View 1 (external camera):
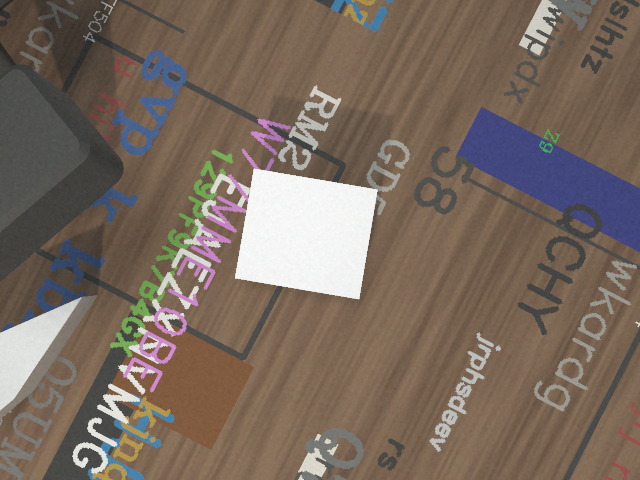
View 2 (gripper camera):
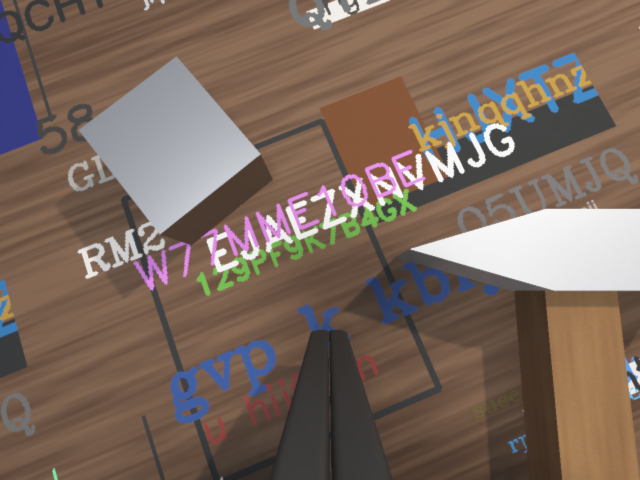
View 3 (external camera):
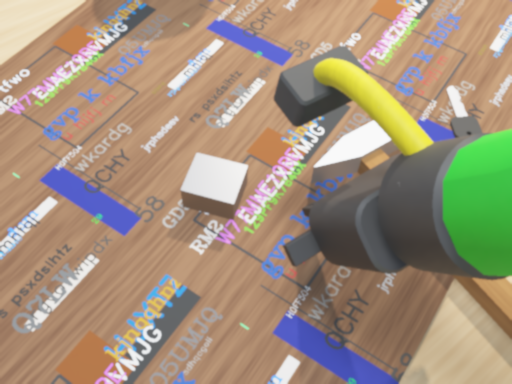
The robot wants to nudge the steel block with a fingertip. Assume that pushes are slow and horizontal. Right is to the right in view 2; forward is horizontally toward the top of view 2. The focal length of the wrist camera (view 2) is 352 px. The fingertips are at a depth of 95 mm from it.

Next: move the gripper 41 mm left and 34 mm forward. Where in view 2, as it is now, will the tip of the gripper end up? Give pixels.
(185, 213)

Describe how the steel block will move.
It slides, and turns clockwise by about 10° (seen from above).
